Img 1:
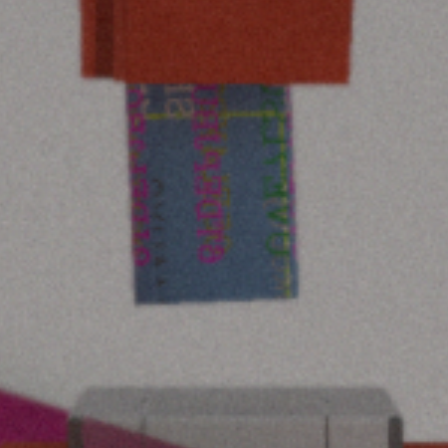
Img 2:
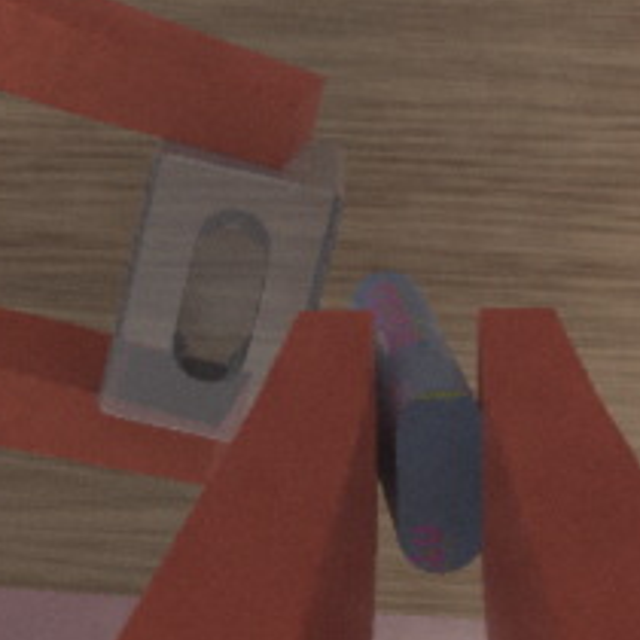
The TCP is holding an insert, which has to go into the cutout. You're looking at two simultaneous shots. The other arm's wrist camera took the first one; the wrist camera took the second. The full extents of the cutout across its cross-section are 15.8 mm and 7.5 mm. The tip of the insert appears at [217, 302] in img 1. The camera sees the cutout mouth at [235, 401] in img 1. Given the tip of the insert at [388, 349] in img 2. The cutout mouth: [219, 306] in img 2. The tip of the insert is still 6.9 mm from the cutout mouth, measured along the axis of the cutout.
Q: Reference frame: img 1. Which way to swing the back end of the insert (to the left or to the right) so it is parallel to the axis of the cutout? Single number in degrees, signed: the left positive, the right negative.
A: -2
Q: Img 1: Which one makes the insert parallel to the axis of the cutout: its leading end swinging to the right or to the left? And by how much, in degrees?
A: Left, 2°
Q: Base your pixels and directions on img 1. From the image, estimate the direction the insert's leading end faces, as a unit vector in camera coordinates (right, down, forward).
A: [0.04, 1.00, 0.05]
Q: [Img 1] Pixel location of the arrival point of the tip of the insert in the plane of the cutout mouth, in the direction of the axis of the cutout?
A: [217, 376]
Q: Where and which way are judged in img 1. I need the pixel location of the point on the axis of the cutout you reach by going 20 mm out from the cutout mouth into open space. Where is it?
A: [235, 163]
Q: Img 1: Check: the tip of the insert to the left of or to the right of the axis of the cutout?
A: Left
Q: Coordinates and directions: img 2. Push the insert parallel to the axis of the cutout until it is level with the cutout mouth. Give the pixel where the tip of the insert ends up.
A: [387, 328]
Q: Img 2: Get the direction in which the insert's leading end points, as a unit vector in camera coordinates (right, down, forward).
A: [-0.12, -0.24, 0.96]
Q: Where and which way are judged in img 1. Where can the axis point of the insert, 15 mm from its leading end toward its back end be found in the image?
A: [210, 138]
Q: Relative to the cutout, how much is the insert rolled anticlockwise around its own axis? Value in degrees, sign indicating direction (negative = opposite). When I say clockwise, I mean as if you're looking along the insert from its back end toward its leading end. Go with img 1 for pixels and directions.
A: 15
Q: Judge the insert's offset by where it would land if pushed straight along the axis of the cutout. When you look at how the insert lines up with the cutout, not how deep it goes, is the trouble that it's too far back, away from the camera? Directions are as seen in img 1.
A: Yes
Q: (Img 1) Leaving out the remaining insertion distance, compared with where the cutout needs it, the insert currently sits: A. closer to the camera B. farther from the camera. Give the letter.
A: B
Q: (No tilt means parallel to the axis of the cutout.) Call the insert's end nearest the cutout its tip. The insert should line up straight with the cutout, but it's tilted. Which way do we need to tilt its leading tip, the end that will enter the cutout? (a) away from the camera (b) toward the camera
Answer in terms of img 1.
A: a
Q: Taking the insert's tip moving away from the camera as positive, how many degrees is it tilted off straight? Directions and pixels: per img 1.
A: -5°
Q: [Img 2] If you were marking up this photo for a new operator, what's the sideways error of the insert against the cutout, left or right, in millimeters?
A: Right, 16.5 mm
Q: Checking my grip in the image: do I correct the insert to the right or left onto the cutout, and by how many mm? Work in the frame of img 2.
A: Left, 16.5 mm
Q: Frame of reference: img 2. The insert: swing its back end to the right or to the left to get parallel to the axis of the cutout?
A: Left
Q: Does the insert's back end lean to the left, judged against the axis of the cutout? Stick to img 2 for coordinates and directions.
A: No
